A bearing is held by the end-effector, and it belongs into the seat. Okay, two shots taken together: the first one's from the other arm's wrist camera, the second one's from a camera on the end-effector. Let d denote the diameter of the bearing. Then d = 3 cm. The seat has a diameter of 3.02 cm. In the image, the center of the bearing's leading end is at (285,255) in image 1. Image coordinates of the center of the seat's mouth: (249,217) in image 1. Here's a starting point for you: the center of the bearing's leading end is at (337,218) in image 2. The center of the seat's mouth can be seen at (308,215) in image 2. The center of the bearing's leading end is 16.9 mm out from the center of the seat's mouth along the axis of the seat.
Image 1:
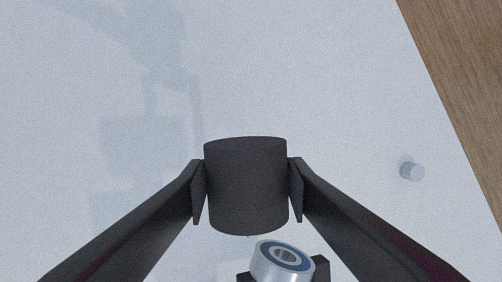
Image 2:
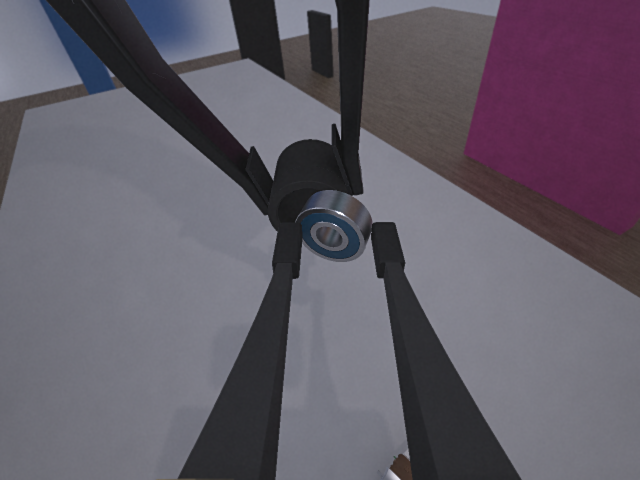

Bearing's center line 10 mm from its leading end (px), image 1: (278,274)
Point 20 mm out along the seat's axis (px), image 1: (251,254)
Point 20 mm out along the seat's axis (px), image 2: (307,244)
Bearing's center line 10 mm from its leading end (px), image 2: (330,235)
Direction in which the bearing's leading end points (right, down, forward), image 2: [0.35, -0.69, 0.63]
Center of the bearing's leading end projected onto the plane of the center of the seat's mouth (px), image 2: (336,194)
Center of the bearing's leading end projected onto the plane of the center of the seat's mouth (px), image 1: (283,222)
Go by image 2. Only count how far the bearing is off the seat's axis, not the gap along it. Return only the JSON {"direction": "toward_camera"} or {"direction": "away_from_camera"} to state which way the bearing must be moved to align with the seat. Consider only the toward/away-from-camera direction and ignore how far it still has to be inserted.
{"direction": "away_from_camera"}
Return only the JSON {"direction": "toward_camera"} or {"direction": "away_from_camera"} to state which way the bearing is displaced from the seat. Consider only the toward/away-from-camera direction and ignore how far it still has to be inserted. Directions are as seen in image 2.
{"direction": "toward_camera"}
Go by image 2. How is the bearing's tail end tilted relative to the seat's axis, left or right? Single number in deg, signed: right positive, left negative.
-19.6
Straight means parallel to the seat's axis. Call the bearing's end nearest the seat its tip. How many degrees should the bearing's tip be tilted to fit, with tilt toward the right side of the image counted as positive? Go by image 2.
-19.6°
